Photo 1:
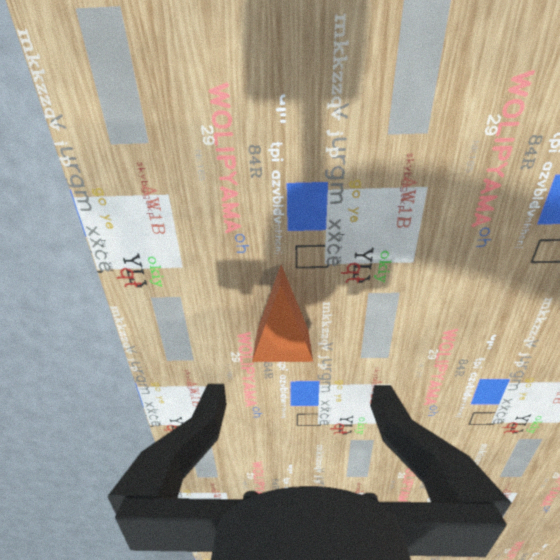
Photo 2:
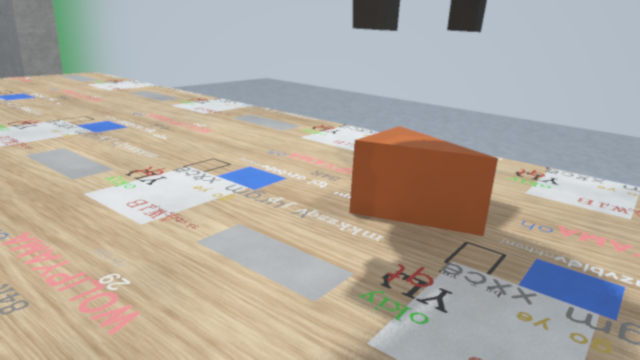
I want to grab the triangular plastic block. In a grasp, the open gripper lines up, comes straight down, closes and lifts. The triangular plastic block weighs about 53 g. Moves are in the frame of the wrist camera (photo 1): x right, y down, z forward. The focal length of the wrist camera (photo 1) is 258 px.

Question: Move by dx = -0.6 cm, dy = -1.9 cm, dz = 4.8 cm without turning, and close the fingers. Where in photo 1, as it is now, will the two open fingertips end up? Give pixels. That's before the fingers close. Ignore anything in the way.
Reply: (231, 338) and (339, 338)

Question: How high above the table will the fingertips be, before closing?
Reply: 4.2 cm

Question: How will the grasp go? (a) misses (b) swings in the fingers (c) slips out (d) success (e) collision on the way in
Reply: a

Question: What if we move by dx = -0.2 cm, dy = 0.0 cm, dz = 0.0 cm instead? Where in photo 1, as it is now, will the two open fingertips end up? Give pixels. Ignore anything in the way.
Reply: (221, 394) and (367, 395)
